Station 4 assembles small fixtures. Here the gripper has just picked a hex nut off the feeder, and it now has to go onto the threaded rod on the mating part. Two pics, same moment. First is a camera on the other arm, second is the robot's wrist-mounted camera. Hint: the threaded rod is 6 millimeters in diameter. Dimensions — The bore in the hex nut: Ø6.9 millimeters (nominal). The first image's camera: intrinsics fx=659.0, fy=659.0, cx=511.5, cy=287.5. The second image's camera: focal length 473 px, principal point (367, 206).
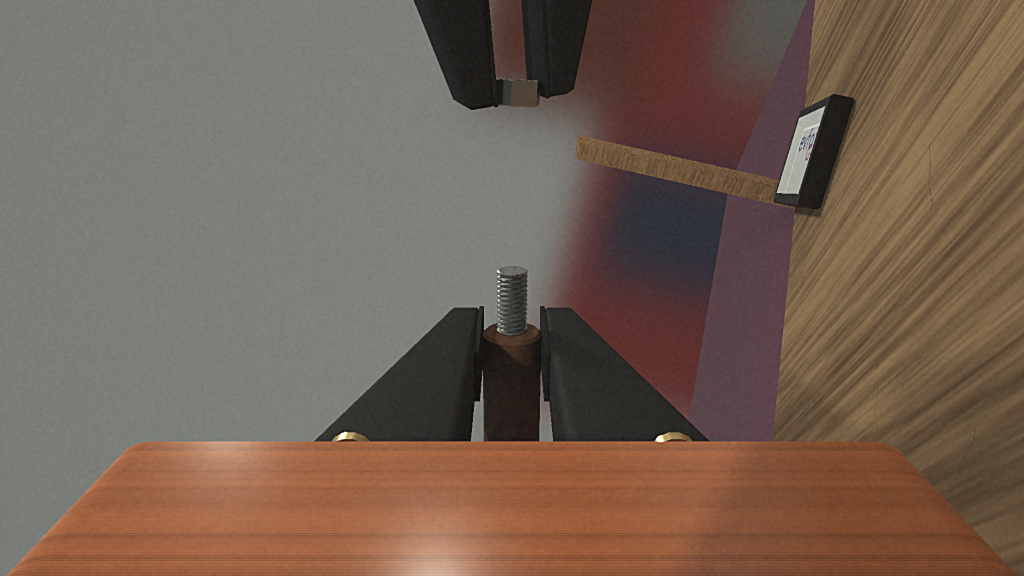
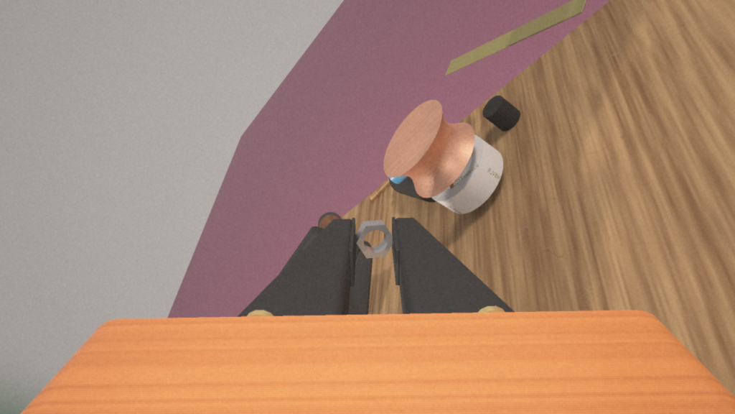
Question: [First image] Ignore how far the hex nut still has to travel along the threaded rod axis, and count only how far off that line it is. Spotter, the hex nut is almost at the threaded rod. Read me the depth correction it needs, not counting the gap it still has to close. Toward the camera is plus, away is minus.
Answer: +22 mm
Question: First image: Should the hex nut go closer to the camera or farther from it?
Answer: Closer
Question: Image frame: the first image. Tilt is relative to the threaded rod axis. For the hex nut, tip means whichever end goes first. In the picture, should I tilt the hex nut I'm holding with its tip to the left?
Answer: No
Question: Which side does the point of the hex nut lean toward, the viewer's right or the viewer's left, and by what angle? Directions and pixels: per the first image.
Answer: The viewer's left, 2°
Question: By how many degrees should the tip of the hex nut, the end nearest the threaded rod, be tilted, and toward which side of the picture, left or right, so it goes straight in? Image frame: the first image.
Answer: 2° to the right
